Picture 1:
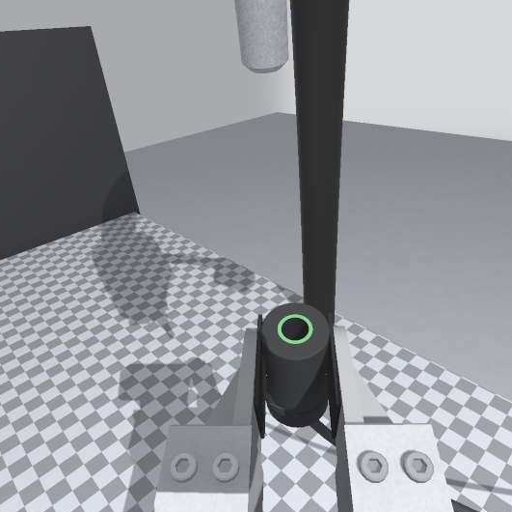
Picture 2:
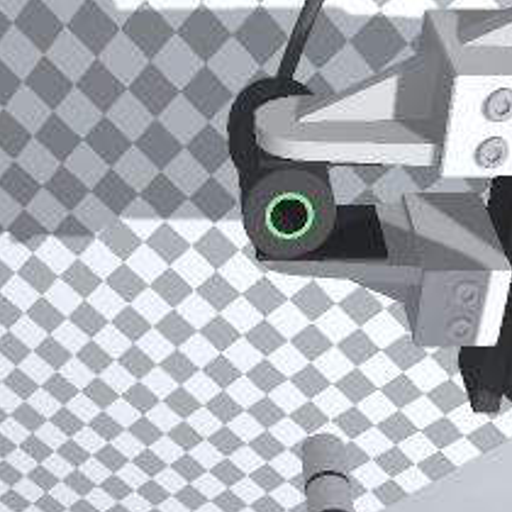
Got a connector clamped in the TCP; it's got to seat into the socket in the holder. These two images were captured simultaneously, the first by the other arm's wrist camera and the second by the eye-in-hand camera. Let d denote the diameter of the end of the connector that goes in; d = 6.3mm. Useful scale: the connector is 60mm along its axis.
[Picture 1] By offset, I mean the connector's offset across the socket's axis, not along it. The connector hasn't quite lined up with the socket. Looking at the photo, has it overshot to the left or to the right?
It has overshot to the left.
